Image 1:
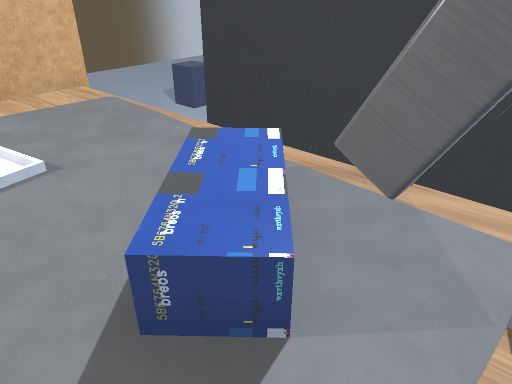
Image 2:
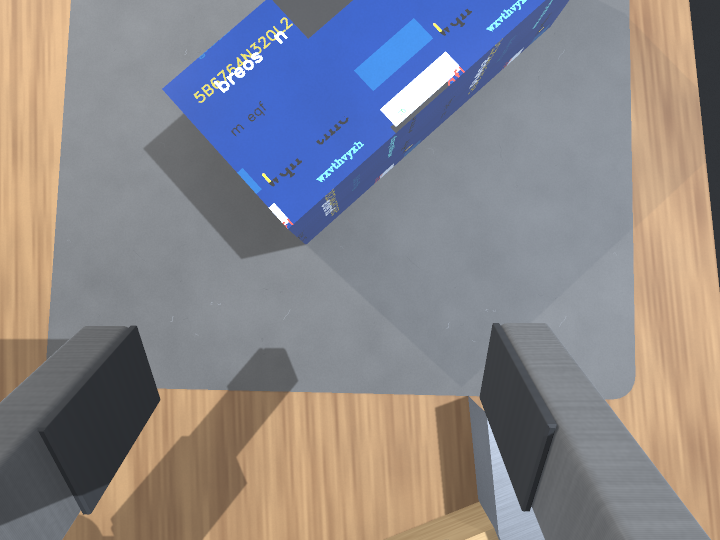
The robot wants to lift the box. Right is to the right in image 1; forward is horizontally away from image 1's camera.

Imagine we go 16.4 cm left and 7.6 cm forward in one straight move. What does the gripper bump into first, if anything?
Nothing
